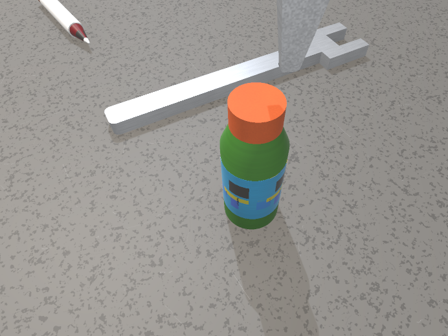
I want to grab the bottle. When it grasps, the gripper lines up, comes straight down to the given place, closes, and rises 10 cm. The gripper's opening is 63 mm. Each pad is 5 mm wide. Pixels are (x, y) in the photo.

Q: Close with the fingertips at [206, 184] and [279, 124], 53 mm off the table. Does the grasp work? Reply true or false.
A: true
